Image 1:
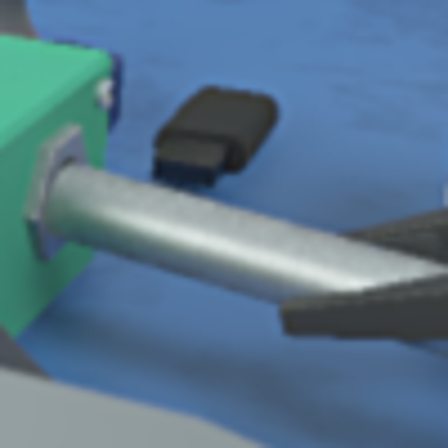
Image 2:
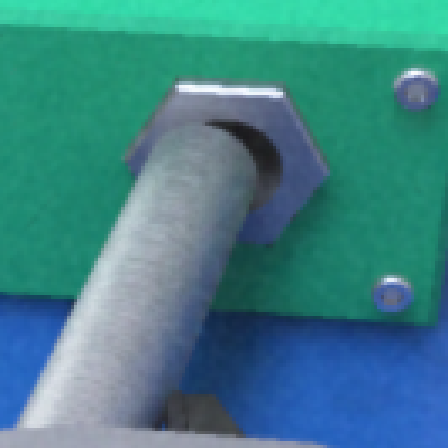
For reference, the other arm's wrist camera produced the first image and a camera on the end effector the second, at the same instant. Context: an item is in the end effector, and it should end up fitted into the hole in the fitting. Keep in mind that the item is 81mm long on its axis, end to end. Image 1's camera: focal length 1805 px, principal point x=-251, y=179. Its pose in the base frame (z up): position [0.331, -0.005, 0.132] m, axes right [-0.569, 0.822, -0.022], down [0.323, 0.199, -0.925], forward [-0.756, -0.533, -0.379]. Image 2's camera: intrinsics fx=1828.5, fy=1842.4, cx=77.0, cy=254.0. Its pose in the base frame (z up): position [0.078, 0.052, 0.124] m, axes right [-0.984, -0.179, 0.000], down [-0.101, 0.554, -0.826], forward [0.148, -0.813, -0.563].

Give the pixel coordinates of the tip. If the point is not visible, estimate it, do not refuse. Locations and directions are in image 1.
x=65, y=200
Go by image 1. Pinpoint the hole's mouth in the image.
x=65, y=194
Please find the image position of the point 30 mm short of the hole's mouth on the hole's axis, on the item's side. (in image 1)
x=256, y=232
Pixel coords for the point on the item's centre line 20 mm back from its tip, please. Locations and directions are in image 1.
x=183, y=235
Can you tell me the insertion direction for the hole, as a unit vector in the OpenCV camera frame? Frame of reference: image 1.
[-0.85, -0.18, 0.49]
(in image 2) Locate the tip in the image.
x=203, y=172
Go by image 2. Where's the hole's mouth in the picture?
x=225, y=169
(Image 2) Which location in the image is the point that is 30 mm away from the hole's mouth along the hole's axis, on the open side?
x=206, y=339
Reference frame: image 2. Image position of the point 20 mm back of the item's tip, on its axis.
x=155, y=279
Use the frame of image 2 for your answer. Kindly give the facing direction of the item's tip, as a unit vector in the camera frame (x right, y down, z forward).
[0.28, -0.55, 0.78]
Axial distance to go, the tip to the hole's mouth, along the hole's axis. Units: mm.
1.1 mm
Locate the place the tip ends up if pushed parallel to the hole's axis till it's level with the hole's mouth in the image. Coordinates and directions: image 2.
x=203, y=167
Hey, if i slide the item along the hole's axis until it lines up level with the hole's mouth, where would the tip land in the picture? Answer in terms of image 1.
x=59, y=199
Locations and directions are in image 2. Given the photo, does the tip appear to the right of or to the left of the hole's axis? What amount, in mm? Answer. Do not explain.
2.3 mm left
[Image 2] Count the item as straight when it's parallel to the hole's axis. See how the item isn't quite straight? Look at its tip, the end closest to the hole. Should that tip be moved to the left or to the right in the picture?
Left
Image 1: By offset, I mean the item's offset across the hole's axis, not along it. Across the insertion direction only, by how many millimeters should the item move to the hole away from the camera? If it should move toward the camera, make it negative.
+2.2 mm
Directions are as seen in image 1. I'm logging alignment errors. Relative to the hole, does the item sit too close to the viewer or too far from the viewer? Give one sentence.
It sits too close to the viewer.
